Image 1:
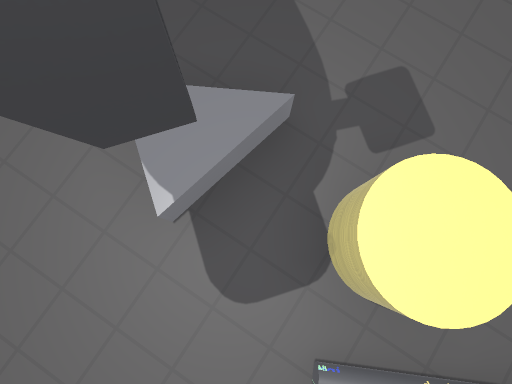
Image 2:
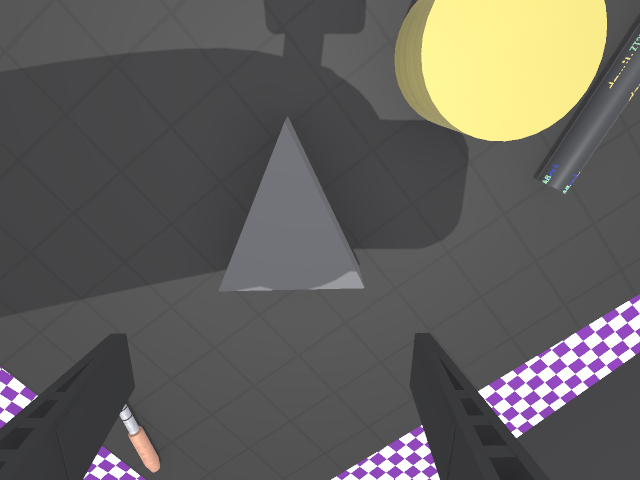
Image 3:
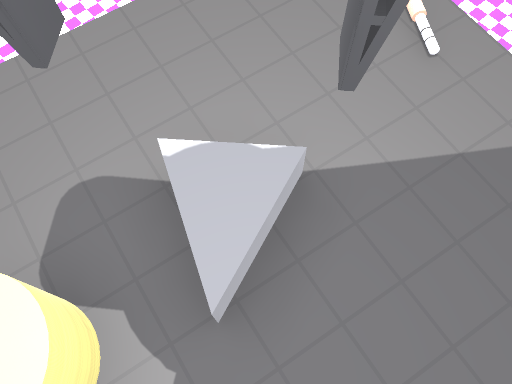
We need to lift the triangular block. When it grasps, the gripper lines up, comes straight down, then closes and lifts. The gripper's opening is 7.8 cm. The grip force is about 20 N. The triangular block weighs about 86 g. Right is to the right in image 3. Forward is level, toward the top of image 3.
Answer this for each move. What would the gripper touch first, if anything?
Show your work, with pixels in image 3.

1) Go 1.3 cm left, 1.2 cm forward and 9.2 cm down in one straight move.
Path of the gripper's tip: (195, 52) to (197, 165)
Height above the table: 13.0 cm to 3.9 cm
Nothing is in the way.
Answer: Nothing
